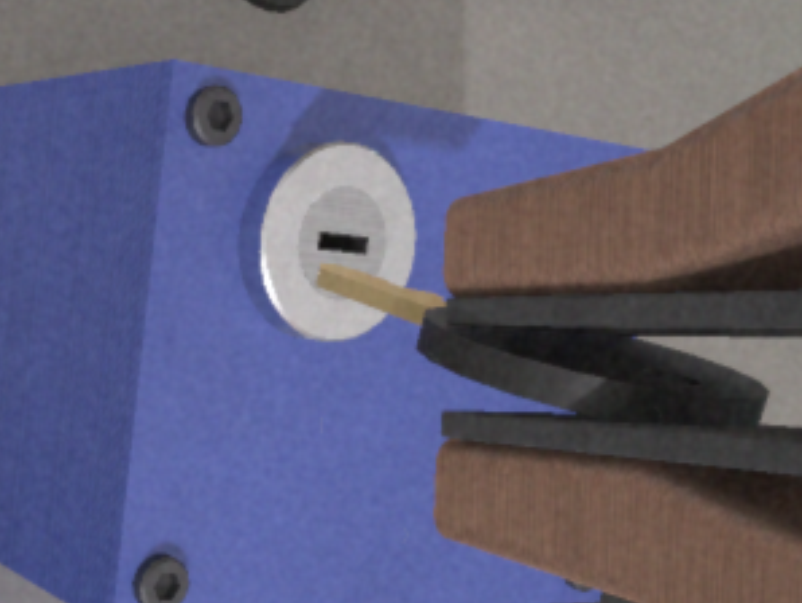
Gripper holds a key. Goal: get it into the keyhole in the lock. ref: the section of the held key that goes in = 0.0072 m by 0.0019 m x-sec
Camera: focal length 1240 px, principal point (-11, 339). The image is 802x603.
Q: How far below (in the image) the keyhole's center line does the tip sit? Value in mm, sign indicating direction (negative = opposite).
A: 3.3
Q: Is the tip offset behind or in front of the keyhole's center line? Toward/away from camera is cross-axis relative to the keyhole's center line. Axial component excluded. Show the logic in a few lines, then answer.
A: Tip at (326, 272), keyhole at (343, 243)
Gap along the axis ≈ 11.9 mm
Pushed straight in, it lands at (253, 265)
Its miss has a component of 86.5 px toward the viewer
Scale that way ≈ 6.92 px/mm
Offset = 86.5 / 6.92 = 12.5 mm
Final answer: in front
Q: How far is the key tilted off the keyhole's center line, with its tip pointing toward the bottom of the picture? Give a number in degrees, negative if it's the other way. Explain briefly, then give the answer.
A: Tip at (326, 272)
30 mm back along its center line: (562, 357)
If it were straight, that would be at (579, 296)
The difference has a component of 62.7 px toward the bottom of the picture
At about 12.3 px/mm, that's 62.7 / 12.3 = 5.1 mm
Its tail end leans asin(5.1 / 30) = 10° that way, so its tip points toward the top of the picture
Final answer: -10
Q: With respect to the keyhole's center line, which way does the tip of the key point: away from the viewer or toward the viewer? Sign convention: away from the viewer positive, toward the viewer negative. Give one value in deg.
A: 1
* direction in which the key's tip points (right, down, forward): [-0.40, -0.28, 0.87]
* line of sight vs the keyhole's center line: 42°
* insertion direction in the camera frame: [-0.44, -0.11, 0.89]
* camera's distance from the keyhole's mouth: 14.9 cm
